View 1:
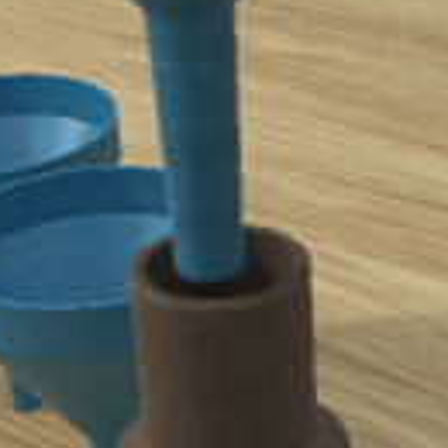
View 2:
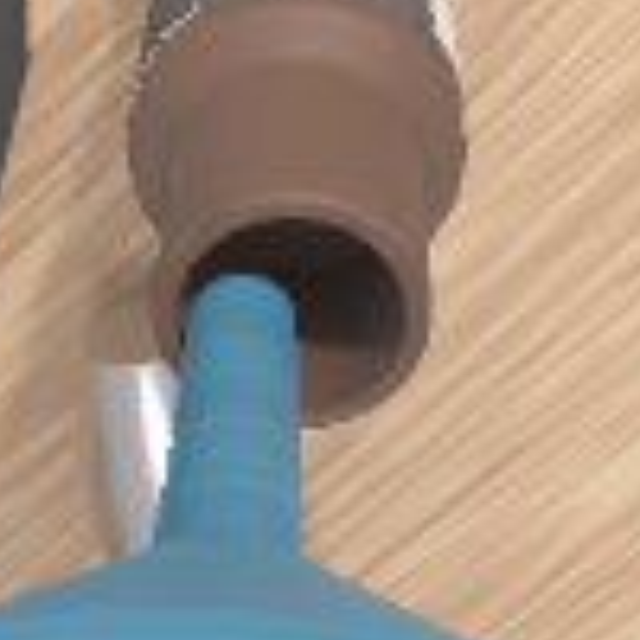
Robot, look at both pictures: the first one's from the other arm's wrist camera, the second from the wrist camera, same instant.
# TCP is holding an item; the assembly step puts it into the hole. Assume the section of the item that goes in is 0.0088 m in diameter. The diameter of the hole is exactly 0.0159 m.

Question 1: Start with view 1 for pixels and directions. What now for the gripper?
Move the item 3 mm further from the camera. Then guide it straight in.
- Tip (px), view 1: [210, 264]
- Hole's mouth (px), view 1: [219, 263]
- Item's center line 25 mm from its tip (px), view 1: [191, 33]
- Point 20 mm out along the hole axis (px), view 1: [205, 84]
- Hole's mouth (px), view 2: [291, 318]
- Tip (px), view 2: [242, 320]
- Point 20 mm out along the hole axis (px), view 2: [286, 500]
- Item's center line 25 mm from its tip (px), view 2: [226, 560]
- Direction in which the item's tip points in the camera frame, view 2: [0.00, -0.51, 0.86]
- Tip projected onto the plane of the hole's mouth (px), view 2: [243, 307]
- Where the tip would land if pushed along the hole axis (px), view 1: [211, 278]
